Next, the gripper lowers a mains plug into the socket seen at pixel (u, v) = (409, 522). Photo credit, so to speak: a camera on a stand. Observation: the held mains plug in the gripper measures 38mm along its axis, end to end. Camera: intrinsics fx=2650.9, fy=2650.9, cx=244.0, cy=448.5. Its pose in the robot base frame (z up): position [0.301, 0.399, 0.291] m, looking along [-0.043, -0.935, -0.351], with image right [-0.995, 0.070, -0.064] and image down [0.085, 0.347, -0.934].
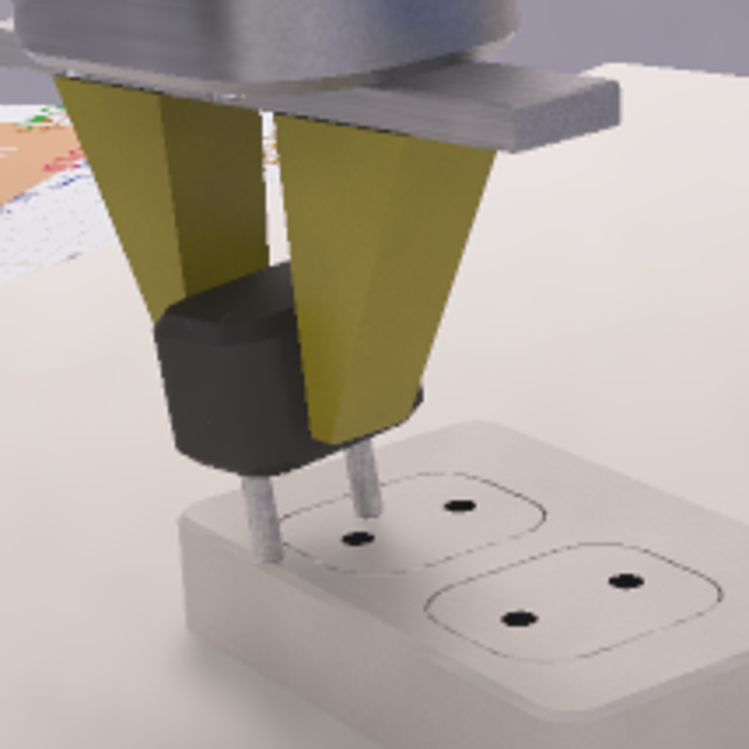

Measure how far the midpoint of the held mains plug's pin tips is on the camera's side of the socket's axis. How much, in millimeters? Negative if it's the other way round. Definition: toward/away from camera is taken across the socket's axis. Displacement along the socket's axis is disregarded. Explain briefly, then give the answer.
Lower end at (321, 536), socket at (409, 522)
Gap along the axis ≈ 1.0 mm
Pushed straight in, it lands at (321, 543)
Its miss has a component of 16.2 px toward the camera
Scale that way ≈ 2.59 px/mm
Offset = 16.2 / 2.59 = 6.3 mm
Final answer: 6.3
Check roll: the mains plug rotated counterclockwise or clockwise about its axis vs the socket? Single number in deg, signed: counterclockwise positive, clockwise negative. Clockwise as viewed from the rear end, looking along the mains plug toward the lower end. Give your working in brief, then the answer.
Across its lower end, its midline runs from (259, 564) to (380, 509)
Matched to the socket, that would run from (256, 563) to (384, 510)
So it's rolled about 4° counterclockwise
Final answer: 4
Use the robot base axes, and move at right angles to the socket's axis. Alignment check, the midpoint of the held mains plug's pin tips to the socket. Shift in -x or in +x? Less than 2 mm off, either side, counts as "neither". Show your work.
Move right ≈ 13.2 mm, along [-1.00, 0.09, 0.00]
Move away from the camera ≈ 6.3 mm, along [-0.09, -1.00, 0.00]
x: 13.2 × -1.0 + 6.3 × -0.09 = -13.8 mm
Final answer: -x
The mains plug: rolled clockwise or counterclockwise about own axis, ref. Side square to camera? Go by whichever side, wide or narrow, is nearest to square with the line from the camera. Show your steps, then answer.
Across its lower end, its midline runs from (259, 564) to (380, 509)
Square to the camera, that would run from (243, 550) to (398, 522)
So it's rolled about 35° counterclockwise
Final answer: Counterclockwise
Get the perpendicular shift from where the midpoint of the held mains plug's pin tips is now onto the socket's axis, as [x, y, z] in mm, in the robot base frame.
[-13.7, -5.0, 0.0]
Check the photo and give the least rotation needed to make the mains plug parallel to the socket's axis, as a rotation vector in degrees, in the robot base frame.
[-2, -6, 0]
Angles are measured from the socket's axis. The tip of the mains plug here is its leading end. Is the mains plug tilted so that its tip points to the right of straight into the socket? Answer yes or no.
yes
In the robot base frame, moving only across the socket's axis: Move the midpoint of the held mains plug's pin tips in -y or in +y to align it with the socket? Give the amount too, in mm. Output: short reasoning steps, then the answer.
Move right ≈ 13.2 mm, along [-1.00, 0.09, 0.00]
Move away from the camera ≈ 6.3 mm, along [-0.09, -1.00, 0.00]
y: 13.2 × 0.09 + 6.3 × -1.0 = -5.1 mm
Final answer: -y, 5.1 mm
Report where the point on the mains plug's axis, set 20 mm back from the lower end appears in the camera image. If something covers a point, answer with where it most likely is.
(297, 409)
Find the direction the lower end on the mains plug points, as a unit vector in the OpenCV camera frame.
[0.18, 0.93, 0.32]
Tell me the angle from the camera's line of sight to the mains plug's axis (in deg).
69 degrees
